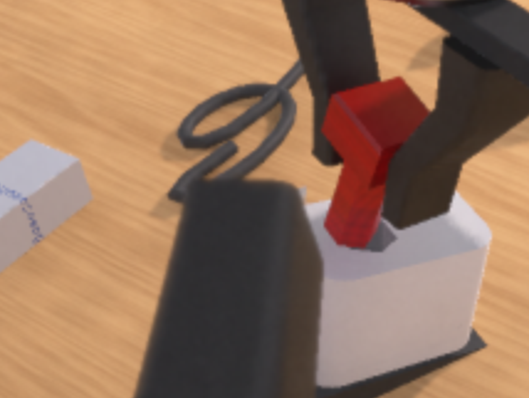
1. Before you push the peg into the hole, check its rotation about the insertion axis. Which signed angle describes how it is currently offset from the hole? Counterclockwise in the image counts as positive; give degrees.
+10°
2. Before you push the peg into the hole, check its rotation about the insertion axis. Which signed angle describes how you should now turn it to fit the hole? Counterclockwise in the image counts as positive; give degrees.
-10°
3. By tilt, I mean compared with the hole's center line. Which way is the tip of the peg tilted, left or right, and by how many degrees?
Left, 9 degrees
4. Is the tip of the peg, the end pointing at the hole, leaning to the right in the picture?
No
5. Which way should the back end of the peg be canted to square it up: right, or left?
It should be canted left.
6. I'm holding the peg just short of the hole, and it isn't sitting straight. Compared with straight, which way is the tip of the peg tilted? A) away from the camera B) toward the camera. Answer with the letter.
A
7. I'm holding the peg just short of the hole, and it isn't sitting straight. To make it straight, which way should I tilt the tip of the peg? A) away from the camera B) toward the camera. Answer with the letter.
B
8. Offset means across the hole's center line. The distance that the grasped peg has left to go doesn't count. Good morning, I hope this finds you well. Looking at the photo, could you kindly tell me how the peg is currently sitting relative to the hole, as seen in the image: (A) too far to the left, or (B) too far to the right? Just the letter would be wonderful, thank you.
A
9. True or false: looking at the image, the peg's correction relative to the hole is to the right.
True
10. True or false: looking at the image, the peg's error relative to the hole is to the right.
False
